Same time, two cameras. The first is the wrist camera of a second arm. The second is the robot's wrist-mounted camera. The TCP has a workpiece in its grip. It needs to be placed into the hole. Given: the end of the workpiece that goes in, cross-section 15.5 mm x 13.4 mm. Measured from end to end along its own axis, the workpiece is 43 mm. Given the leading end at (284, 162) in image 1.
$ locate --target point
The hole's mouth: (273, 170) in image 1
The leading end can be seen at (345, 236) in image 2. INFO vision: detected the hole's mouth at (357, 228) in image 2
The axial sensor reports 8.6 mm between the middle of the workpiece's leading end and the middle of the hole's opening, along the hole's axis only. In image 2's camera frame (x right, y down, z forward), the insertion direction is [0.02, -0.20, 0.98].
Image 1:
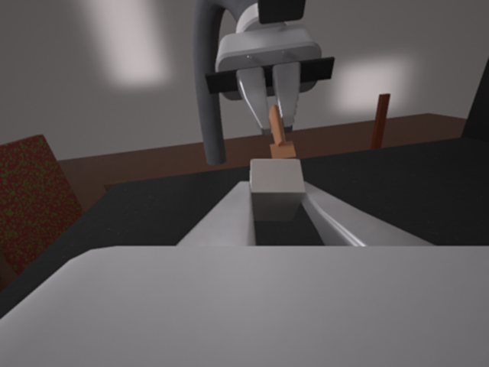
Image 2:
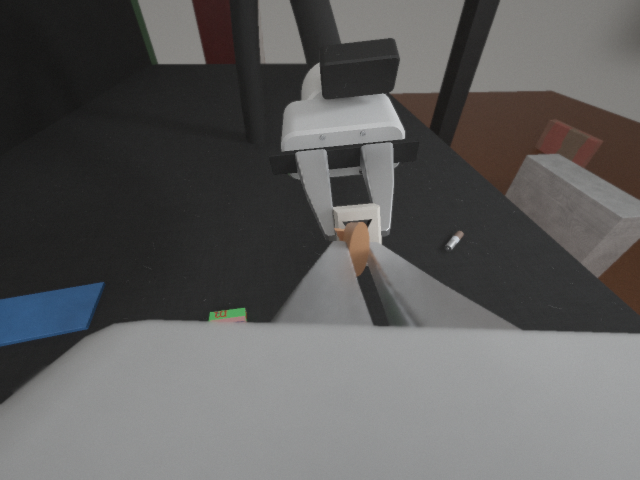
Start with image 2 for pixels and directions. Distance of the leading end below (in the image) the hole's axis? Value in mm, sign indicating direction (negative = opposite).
3.2
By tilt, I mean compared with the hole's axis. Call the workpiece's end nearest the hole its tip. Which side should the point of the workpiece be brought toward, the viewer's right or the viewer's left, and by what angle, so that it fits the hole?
The viewer's right, 4°
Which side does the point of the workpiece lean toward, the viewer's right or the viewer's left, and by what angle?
The viewer's left, 4°
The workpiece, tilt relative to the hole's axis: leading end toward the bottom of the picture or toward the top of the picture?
down
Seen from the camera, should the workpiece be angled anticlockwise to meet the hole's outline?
Yes
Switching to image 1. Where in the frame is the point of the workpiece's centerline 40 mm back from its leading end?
(275, 120)
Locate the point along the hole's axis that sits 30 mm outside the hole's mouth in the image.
(270, 136)
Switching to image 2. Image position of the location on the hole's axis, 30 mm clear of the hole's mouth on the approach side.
(364, 237)
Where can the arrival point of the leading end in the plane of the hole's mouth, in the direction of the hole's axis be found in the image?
(344, 233)
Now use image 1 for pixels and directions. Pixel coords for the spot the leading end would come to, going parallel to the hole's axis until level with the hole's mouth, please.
(285, 172)
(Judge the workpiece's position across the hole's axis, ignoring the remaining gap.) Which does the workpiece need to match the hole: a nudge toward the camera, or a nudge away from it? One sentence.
It needs a nudge toward the camera.
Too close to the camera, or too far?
Too far.
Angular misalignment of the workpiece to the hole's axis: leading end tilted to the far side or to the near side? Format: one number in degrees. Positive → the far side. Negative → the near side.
3
